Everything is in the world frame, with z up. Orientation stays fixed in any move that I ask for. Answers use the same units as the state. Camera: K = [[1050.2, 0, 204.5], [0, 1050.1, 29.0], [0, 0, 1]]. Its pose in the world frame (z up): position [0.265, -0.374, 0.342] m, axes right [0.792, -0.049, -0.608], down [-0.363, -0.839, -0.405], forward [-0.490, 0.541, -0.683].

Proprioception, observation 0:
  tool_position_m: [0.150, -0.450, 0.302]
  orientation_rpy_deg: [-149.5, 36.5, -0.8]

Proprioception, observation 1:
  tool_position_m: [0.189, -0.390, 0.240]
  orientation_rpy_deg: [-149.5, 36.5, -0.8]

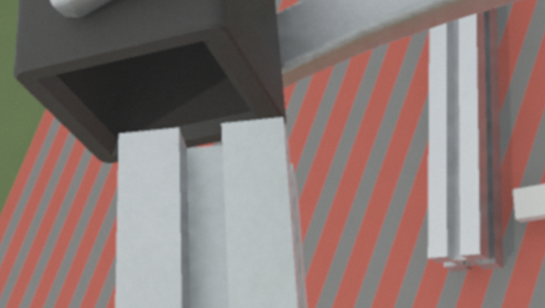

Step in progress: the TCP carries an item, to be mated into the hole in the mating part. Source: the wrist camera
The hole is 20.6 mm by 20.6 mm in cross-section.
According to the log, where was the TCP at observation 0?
[0.150, -0.450, 0.302]

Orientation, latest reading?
[-149.5, 36.5, -0.8]
